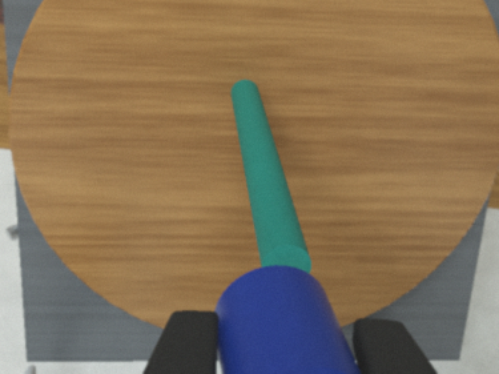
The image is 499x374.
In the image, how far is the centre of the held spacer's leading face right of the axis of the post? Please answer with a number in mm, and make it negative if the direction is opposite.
-3.1

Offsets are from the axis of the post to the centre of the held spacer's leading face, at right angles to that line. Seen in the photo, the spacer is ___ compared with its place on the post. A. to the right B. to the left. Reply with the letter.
B

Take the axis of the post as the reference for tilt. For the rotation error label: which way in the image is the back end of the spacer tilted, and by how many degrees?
Right, 4°

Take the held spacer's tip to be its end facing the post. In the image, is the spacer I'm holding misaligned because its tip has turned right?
No

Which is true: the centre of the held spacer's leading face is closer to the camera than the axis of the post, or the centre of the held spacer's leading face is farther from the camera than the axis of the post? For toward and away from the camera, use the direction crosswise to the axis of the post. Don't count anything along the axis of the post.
Closer

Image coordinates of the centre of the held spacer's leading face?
(271, 314)

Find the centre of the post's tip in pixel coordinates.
(286, 266)

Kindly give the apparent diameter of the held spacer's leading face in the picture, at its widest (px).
117 px

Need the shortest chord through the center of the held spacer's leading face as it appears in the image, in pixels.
95 px

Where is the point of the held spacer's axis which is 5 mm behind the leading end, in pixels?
(280, 345)

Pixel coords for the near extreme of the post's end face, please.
(282, 245)

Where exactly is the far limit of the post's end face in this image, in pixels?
(290, 287)

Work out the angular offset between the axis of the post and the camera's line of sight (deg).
37°

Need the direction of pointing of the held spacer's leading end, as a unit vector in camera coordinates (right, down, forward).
[-0.12, -0.29, 0.95]

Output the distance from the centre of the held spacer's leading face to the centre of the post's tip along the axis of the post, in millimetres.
10.4 mm

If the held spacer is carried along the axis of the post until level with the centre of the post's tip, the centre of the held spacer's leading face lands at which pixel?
(261, 260)
